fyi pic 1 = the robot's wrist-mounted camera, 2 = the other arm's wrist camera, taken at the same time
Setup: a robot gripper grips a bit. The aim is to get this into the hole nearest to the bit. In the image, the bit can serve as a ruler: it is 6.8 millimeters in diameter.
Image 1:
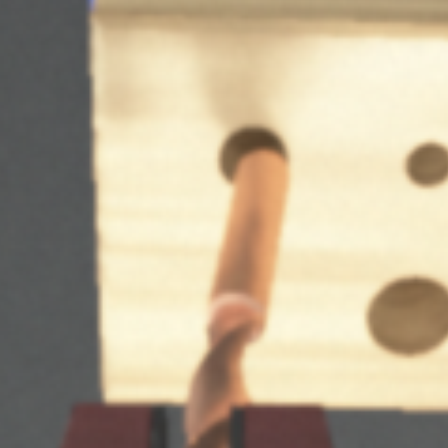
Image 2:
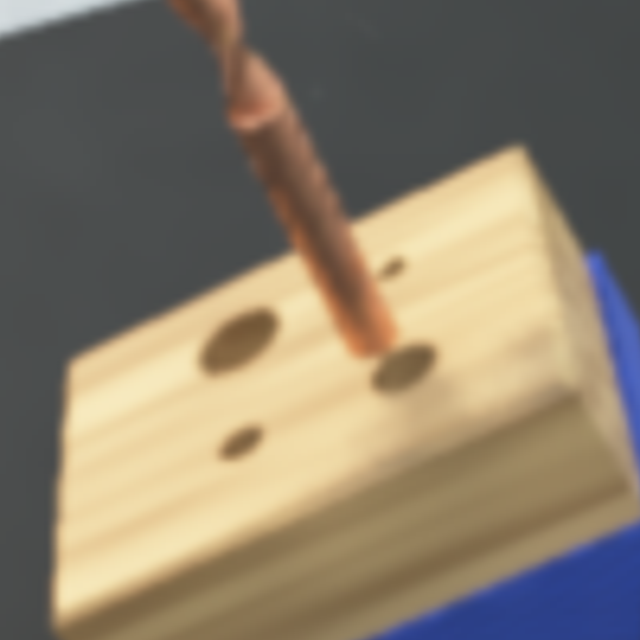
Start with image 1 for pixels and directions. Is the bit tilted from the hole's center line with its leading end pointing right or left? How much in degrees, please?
Right, 5.6 deg
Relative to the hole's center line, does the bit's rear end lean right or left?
Left
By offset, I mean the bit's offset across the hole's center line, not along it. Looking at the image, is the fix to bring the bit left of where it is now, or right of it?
The fix is to bring it left.
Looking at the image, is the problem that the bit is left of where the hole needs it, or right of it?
It's right of it.
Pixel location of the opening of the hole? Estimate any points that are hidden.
[253, 159]
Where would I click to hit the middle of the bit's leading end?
[264, 174]
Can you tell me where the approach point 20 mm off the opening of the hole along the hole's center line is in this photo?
[254, 236]
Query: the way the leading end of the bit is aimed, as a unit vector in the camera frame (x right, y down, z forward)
[0.08, -0.64, 0.76]
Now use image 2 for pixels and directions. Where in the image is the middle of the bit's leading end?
[375, 345]
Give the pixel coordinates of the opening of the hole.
[403, 367]
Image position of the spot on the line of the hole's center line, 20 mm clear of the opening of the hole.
[326, 245]
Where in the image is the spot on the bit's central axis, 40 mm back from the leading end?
[242, 76]
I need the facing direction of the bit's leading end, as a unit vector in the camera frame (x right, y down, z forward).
[0.37, 0.68, 0.63]
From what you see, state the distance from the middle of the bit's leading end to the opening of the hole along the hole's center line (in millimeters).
4.9 mm
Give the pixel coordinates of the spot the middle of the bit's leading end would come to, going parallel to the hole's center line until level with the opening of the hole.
[394, 374]
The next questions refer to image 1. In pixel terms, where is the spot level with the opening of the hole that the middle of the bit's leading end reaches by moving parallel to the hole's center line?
[263, 156]
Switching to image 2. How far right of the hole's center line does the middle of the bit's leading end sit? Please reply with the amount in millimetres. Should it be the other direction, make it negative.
-1.4
